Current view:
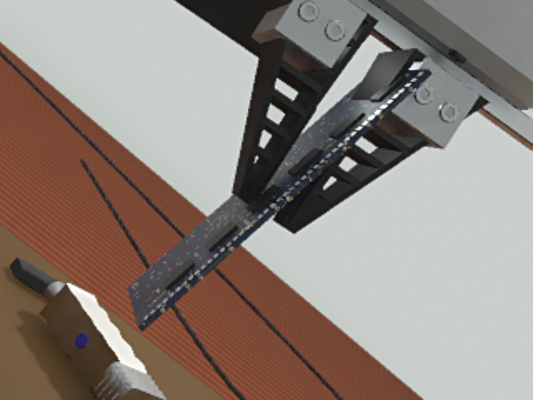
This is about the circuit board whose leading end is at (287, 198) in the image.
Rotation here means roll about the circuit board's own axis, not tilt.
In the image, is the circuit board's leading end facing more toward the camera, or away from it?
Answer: Toward

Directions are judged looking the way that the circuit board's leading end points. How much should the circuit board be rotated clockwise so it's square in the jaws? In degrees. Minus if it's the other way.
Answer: 15

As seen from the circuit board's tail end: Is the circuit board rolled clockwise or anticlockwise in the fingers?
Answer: Anticlockwise

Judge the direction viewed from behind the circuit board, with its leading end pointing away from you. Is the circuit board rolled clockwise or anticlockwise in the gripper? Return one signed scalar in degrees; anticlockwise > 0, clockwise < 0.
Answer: 15
